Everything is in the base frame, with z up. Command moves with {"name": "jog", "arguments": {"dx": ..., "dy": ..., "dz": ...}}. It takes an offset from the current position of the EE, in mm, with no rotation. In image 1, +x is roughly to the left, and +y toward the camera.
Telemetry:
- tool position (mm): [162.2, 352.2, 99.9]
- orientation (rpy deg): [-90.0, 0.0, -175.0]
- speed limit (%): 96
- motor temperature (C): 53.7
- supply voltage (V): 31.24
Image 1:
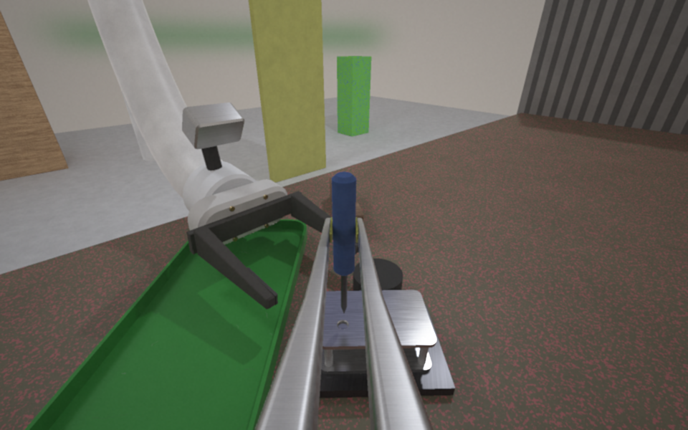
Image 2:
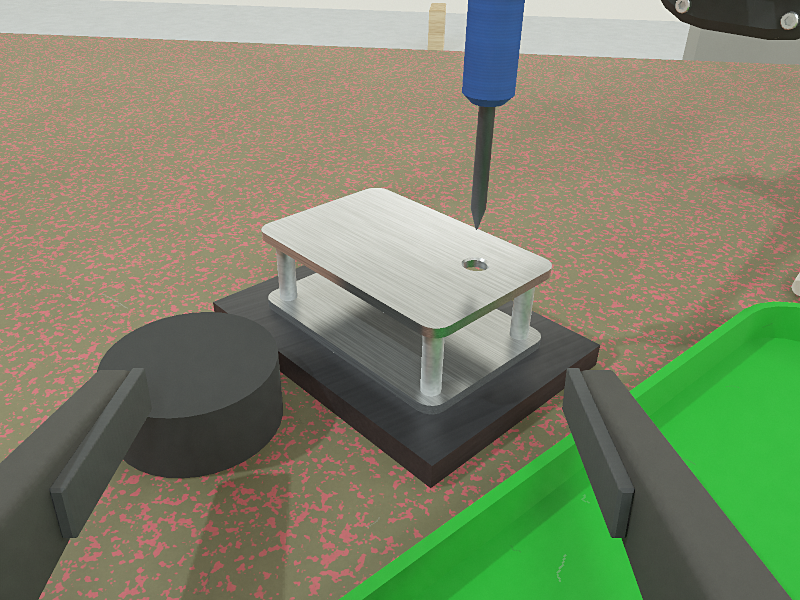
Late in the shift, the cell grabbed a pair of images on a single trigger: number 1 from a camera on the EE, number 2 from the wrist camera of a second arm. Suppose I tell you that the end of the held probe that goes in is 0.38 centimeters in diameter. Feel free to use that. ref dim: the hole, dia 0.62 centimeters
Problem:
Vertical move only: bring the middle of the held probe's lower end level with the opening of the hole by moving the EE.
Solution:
{"name": "jog", "arguments": {"dx": 0.0, "dy": 0.0, "dz": -9.4}}
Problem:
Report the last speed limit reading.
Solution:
96%
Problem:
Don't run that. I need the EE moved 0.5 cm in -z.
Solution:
{"name": "jog", "arguments": {"dx": 0.0, "dy": 0.0, "dz": -5.0}}
